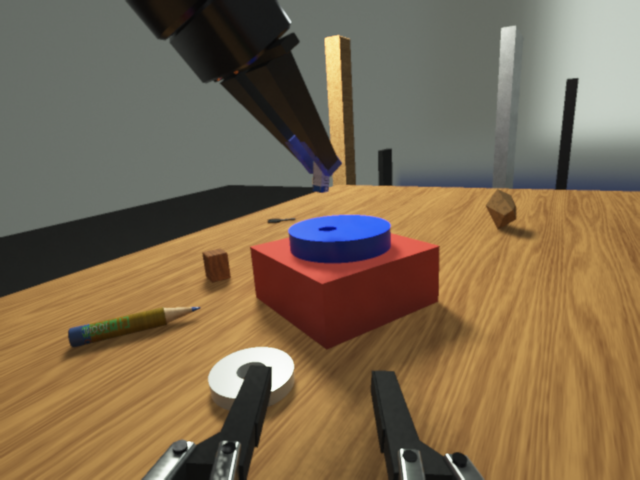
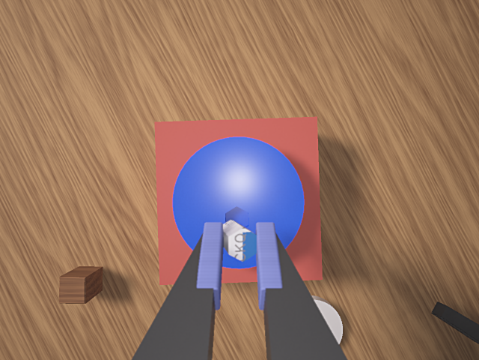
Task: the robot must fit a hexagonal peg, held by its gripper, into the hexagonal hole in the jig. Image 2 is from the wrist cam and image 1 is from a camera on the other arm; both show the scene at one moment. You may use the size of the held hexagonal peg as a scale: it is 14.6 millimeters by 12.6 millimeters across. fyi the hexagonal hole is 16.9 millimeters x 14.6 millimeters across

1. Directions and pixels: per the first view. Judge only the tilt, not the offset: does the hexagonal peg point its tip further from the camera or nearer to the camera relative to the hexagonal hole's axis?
Further
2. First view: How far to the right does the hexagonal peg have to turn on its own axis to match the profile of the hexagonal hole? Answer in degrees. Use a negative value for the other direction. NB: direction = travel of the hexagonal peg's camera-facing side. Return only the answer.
+2
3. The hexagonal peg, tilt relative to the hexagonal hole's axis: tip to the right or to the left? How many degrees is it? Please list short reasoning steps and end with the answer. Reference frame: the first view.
Tip at (320, 190)
10 mm back along its center line: (321, 177)
If it were straight, that would be at (319, 177)
The difference has a component of 1.5 px to the right
At about 1.29 px/mm, that's 1.5 / 1.29 = 1.2 mm
Its back end leans asin(1.2 / 10) = 7° that way, so its tip points to the left
So: Left, 7 deg
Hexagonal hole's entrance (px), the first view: (327, 228)
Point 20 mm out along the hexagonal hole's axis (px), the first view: (326, 204)
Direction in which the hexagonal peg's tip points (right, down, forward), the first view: [-0.05, 0.90, 0.44]
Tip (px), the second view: (231, 233)
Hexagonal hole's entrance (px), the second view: (237, 219)
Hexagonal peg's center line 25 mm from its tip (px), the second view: (241, 243)
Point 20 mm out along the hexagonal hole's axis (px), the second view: (236, 224)
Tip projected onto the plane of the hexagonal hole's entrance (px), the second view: (232, 224)
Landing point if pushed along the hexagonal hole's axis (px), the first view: (322, 228)
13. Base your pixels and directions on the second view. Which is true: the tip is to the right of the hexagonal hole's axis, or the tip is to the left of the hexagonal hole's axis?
Left
